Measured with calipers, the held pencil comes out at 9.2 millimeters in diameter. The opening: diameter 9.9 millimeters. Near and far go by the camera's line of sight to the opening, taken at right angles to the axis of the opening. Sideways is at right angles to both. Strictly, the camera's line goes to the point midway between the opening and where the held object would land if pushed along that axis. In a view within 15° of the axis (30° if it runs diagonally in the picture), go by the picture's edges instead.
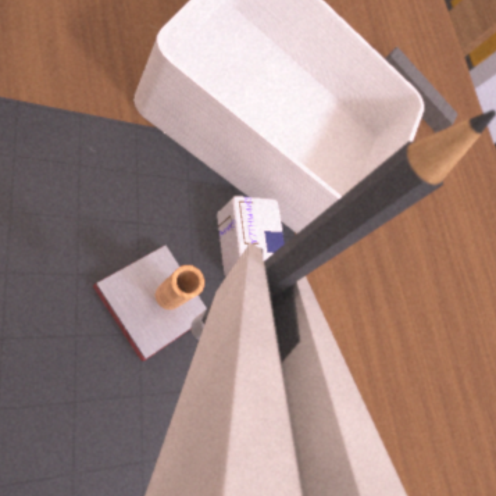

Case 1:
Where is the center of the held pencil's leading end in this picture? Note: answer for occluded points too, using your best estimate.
(202, 328)

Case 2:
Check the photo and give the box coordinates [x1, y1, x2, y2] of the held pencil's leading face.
[192, 319, 211, 338]

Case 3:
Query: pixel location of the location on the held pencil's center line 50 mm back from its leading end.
(267, 280)

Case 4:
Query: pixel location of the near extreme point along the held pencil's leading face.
(194, 333)

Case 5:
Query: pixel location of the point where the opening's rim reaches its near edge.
(178, 286)

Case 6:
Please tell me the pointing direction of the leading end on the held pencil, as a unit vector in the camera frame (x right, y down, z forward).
[-0.46, 0.38, 0.80]

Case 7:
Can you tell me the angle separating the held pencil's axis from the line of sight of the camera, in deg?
25°

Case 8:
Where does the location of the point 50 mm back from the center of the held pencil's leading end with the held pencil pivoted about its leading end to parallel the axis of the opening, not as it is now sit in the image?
(257, 308)

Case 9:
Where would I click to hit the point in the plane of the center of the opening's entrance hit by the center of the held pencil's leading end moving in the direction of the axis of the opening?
(184, 335)

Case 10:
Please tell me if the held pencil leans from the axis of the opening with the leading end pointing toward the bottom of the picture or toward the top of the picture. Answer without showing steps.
down

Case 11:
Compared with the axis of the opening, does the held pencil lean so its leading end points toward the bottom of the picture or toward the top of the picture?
down

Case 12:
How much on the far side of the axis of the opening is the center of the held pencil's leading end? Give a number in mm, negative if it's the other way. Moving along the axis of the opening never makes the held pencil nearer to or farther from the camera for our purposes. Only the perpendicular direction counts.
-12.4

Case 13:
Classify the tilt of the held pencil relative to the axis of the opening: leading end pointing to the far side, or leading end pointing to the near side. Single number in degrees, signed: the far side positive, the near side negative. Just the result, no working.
-8

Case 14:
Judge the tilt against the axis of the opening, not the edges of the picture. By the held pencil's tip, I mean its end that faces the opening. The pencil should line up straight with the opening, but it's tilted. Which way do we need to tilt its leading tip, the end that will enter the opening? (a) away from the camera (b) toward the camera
a

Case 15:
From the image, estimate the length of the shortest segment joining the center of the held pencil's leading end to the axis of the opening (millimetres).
22.3 mm
